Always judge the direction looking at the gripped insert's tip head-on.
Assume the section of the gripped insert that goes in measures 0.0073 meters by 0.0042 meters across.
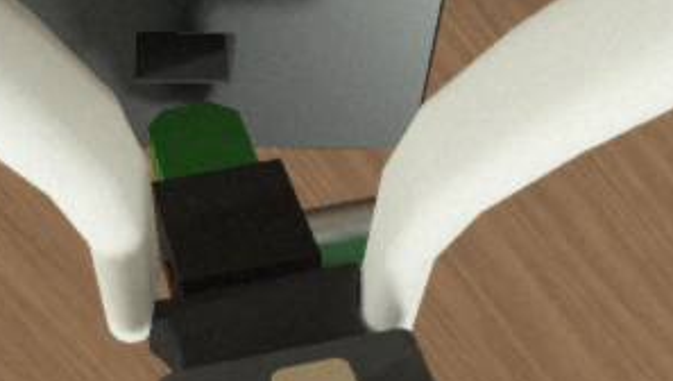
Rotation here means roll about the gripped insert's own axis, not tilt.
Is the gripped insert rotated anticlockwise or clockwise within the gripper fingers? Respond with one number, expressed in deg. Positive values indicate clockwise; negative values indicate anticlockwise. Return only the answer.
5

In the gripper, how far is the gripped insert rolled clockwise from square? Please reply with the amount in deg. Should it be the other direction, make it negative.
5
